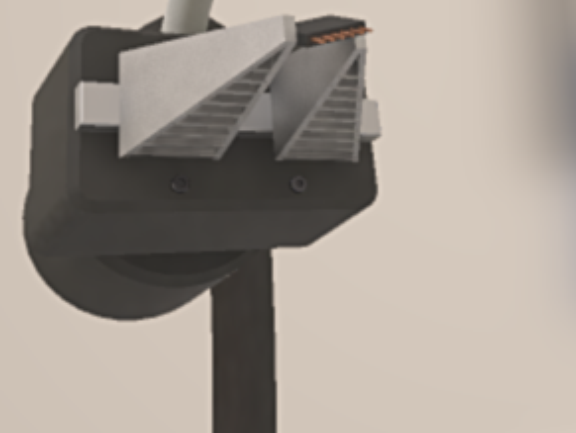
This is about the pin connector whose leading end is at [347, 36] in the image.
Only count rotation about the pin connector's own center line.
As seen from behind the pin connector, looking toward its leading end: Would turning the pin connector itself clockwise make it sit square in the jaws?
No

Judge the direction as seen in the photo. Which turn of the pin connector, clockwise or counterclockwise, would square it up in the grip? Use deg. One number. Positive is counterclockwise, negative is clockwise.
-18

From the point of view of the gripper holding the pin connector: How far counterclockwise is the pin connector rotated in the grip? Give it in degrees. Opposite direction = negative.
-18

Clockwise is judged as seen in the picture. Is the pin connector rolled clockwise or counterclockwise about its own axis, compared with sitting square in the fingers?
Counterclockwise
